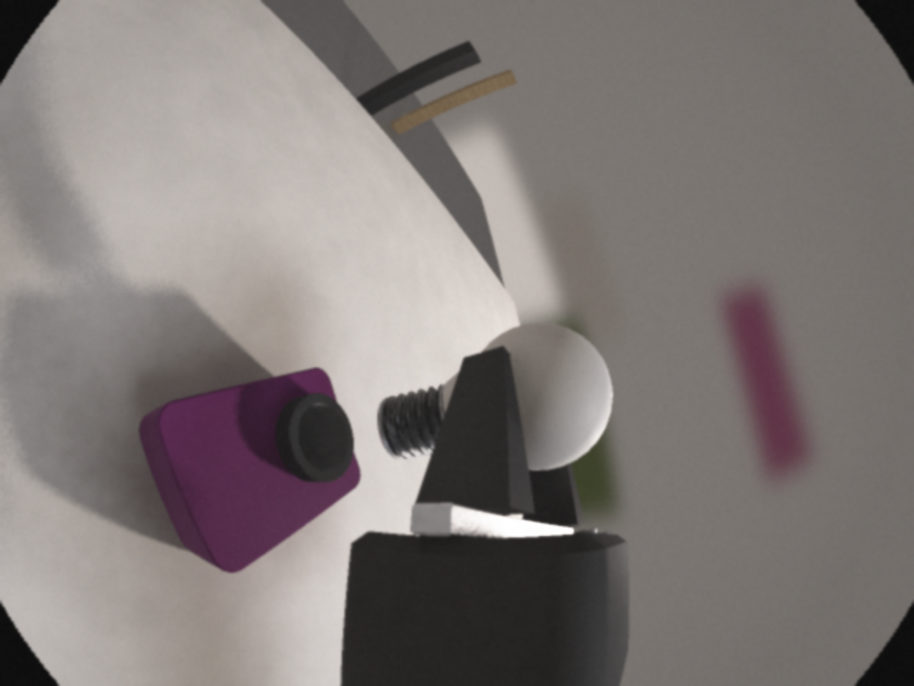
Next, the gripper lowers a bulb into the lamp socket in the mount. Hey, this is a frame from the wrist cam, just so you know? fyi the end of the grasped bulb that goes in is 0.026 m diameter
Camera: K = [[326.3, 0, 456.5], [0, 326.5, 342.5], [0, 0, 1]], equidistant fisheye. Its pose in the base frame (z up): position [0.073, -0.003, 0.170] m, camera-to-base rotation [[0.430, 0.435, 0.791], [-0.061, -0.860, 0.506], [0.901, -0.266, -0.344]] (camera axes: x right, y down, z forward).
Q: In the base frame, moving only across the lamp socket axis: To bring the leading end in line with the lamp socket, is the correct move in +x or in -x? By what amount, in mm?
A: -x, 16.3 mm
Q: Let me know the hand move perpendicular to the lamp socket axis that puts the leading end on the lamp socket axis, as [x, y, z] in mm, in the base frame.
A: [-16.3, -4.9, 0.0]
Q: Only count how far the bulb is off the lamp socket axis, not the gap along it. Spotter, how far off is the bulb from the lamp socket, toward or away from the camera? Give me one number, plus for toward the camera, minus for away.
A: -17.0 mm
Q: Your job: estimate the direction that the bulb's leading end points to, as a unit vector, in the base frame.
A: [-0.15, -0.07, -0.99]
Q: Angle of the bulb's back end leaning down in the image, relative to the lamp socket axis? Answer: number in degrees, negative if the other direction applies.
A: -1
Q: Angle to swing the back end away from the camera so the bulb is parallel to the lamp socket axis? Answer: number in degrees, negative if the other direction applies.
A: -9
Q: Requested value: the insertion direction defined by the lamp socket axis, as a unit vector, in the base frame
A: [0.00, 0.00, -1.00]
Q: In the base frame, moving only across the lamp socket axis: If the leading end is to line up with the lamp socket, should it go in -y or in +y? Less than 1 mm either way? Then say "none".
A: -y
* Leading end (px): (392, 428)
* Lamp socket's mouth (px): (324, 437)
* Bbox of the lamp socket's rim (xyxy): [298, 403, 348, 471]
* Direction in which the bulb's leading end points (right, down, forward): [-0.95, 0.25, 0.19]
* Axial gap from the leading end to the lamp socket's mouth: 20.5 mm
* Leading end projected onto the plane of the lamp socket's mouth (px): (353, 434)
